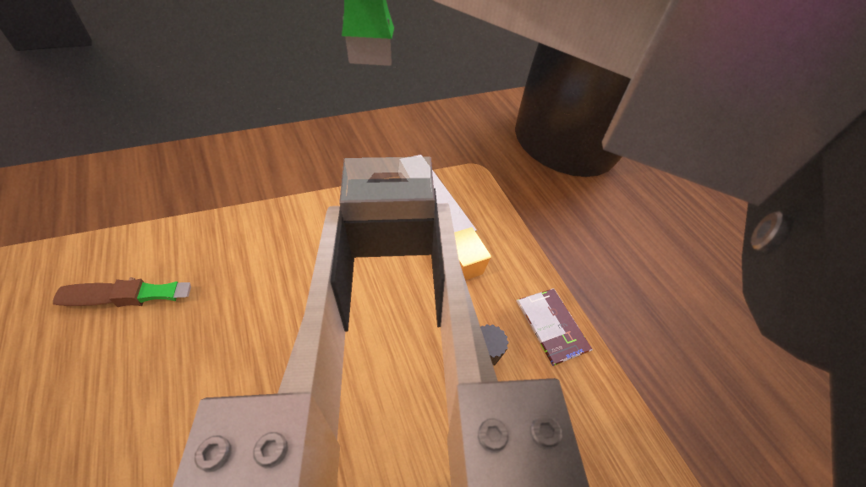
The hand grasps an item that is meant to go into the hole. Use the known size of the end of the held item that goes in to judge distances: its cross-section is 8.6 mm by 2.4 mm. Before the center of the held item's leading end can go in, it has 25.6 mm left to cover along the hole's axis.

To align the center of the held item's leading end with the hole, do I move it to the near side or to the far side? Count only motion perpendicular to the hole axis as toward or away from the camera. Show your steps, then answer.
Tip at x=371, y=61, hole at x=387, y=177
Gap along the axis ≈ 25.6 mm
Pushed straight in, it lands at x=380, y=158
Its miss has a component of 19.5 px to the far side
Scale that way ≈ 2.73 px/mm
Offset = 19.5 / 2.73 = 7.1 mm
=> near side
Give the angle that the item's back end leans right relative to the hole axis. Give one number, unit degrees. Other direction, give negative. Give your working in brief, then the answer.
Tip at x=371, y=61
10 mm back along its center line: x=366, y=8
If it were straight, that would be at x=366, y=8
The difference has a component of 0.0 px left
At about 5.5 px/mm, that's 0.0 / 5.5 = 0.0 mm
Its back end leans asin(0.0 / 10) = 0° that way
=> 0
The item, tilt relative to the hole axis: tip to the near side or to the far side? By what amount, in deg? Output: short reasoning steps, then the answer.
Tip at x=371, y=61
10 mm back along its center line: x=366, y=8
If it were straight, that would be at x=366, y=8
The difference has a component of 0.2 px to the near side
At about 2.44 px/mm, that's 0.2 / 2.44 = 0.1 mm
Its back end leans asin(0.1 / 10) = 1° that way, so its tip points to the far side
=> 1° to the far side
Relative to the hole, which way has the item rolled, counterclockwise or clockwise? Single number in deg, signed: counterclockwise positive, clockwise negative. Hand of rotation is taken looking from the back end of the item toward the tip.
-6
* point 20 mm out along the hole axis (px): x=381, y=105
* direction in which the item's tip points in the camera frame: [-0.03, 0.59, 0.81]
